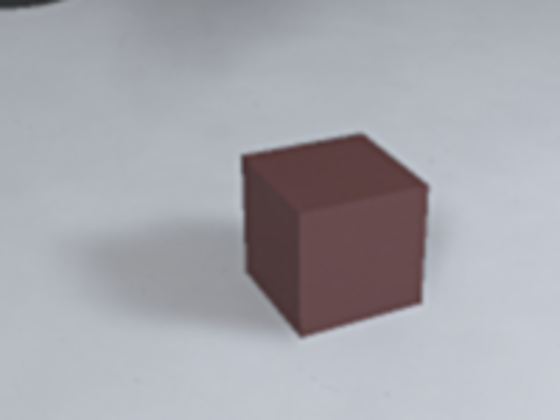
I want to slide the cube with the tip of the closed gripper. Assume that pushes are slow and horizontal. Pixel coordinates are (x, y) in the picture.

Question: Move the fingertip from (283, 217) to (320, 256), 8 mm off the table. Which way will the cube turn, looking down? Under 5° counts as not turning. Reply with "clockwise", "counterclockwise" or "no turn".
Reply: no turn
